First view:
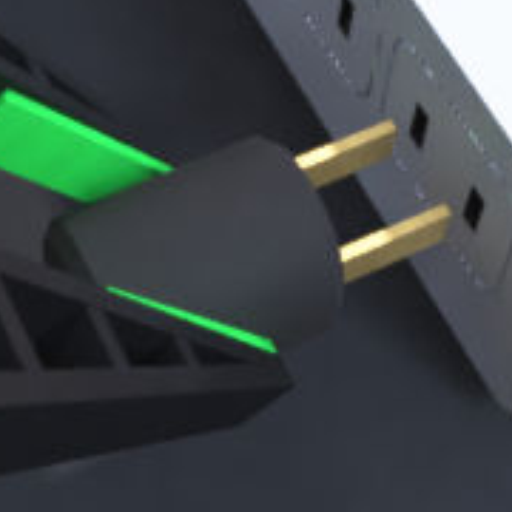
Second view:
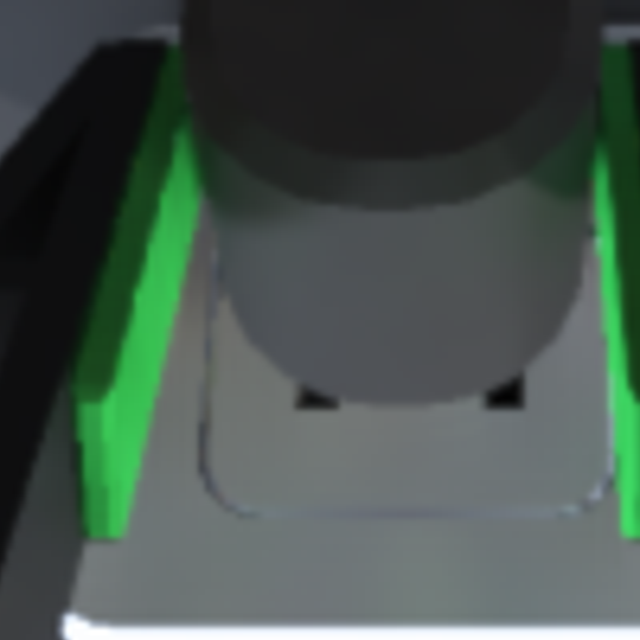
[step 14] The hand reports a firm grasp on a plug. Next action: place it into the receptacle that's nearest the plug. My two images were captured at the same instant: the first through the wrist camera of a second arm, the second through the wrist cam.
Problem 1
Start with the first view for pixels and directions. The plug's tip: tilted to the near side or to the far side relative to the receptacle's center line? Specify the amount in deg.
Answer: 0 degrees
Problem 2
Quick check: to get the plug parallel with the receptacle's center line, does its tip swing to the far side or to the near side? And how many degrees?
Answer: 0 degrees
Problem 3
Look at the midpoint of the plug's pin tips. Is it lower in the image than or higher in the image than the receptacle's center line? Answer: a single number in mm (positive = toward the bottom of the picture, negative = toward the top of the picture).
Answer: 0.0
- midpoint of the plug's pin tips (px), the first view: (419, 178)
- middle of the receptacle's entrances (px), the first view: (445, 167)
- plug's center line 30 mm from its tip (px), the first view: (192, 275)
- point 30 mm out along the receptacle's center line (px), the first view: (221, 264)
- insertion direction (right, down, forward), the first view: [0.89, -0.36, 0.28]
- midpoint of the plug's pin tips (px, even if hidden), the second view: (410, 334)
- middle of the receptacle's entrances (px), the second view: (410, 357)
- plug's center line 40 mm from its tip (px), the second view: (394, 25)
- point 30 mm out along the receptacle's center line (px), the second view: (396, 147)
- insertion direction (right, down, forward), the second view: [0.00, 0.59, 0.81]
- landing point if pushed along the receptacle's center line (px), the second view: (412, 356)
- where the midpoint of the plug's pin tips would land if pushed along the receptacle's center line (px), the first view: (445, 167)
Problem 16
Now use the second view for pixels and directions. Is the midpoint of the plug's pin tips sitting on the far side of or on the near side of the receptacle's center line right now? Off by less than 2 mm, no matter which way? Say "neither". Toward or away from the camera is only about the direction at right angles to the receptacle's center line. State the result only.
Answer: neither
